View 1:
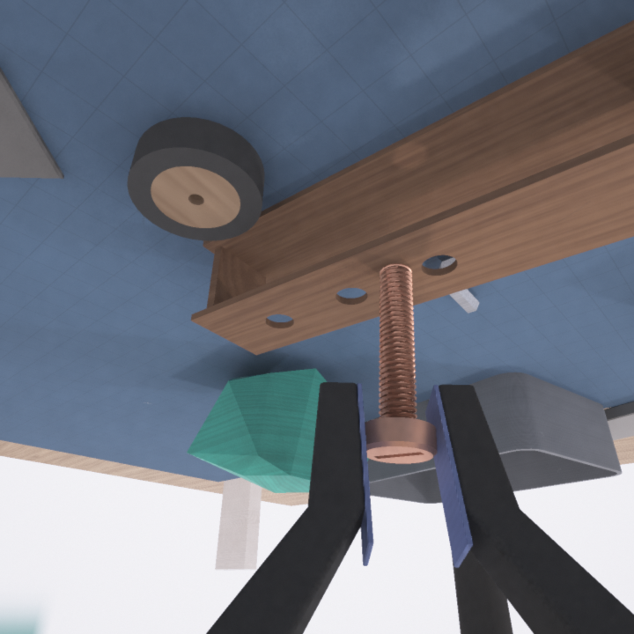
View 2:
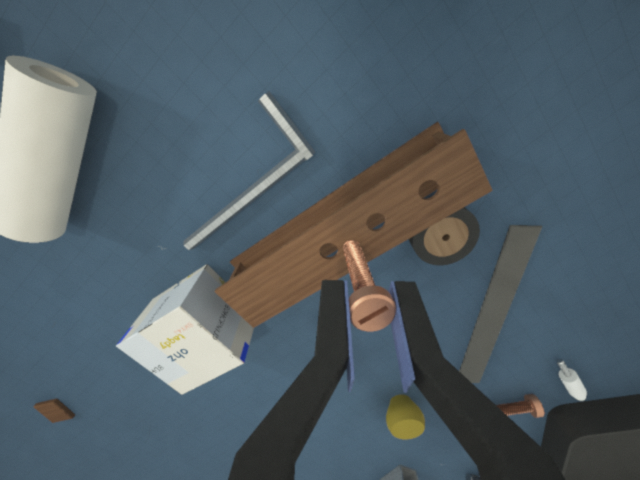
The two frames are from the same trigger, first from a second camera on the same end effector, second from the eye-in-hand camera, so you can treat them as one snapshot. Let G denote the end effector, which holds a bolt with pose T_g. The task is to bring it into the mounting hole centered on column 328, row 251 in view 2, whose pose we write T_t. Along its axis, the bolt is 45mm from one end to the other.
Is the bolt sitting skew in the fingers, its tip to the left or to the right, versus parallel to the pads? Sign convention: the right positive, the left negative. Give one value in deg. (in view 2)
-3

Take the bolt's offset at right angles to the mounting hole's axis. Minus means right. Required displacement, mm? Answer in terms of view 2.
10.4 mm

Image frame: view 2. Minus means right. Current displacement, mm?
-10.4 mm

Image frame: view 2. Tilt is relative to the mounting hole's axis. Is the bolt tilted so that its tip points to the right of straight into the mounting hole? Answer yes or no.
no
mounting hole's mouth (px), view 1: (439,265)
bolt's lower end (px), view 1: (395,272)
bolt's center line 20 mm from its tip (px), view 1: (396,345)
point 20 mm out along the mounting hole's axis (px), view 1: (449,339)
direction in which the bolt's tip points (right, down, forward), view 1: [0.07, -0.87, 0.49]
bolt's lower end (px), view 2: (351,247)
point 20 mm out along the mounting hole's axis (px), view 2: (330,276)
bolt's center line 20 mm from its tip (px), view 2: (359,272)
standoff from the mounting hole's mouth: 0.4 mm
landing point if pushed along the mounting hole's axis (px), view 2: (351,246)
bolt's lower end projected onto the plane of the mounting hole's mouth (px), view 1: (395,270)

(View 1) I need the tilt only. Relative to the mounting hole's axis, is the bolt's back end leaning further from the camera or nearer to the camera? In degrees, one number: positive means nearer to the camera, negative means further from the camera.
+1
